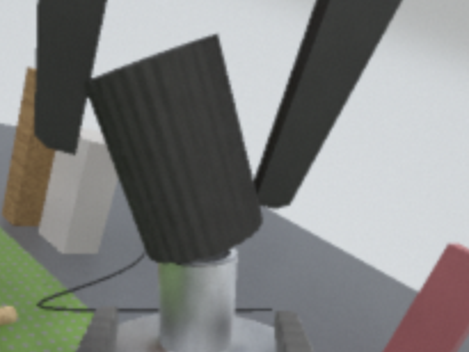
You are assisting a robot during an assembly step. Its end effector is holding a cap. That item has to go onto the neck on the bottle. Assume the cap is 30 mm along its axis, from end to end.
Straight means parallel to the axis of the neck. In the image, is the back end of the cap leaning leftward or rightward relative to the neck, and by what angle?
Leftward, 18.0°

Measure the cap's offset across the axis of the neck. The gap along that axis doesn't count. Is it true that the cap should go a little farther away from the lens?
Yes

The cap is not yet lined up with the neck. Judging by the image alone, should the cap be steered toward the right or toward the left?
Toward the left

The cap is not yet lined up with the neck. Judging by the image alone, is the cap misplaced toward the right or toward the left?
Toward the right

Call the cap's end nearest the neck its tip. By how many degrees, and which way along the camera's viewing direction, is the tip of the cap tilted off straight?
2.9° away from the camera

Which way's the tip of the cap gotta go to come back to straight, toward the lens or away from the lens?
Toward

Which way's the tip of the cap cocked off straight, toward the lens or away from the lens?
Away
